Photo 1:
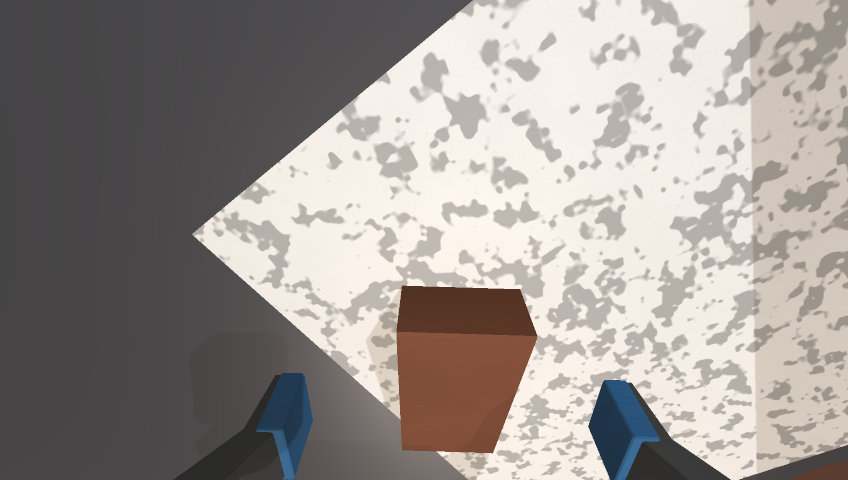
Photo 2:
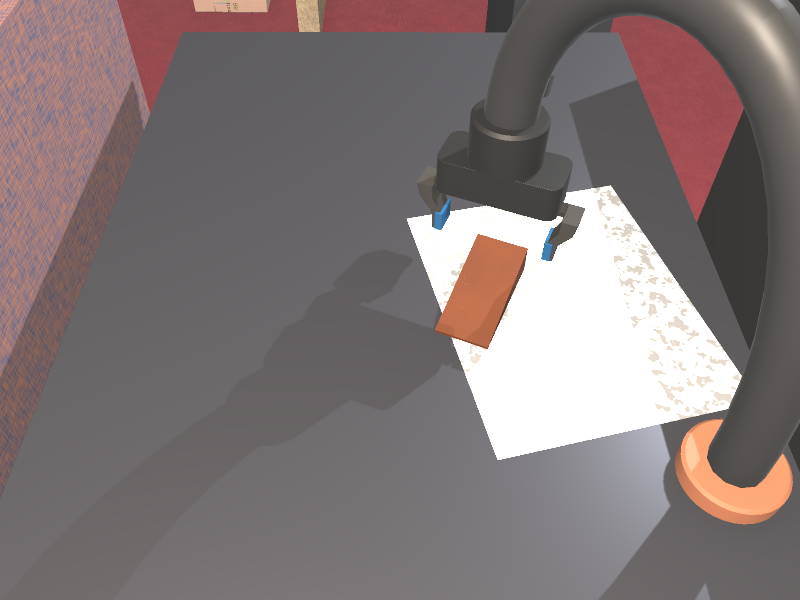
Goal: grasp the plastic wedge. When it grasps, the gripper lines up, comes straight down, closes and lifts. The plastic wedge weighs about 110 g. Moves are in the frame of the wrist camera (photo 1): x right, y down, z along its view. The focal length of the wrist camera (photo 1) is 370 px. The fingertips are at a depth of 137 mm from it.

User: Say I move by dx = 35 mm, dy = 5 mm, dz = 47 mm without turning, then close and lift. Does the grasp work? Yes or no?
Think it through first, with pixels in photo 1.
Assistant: Open fingertips: (407, 367) and (620, 372)
Their height above the table: 10 mm
Way in: a finger hits the plastic wedge at (402, 372).
Answer: No
